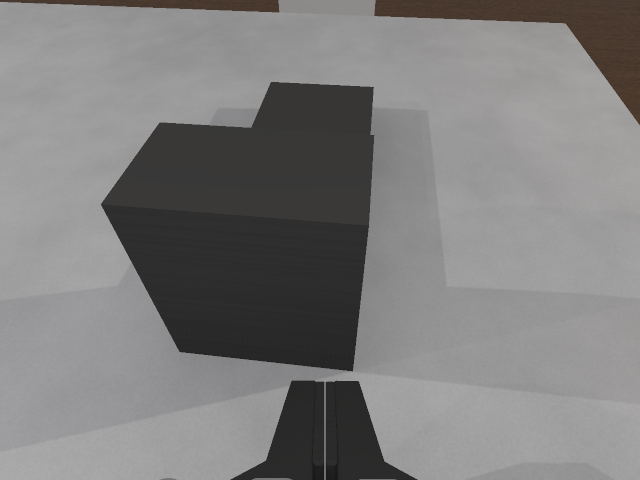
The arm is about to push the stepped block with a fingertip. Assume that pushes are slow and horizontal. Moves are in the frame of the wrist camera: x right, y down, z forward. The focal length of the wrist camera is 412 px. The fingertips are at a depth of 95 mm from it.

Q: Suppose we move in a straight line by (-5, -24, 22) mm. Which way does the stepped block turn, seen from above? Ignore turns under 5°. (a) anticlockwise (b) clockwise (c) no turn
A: c
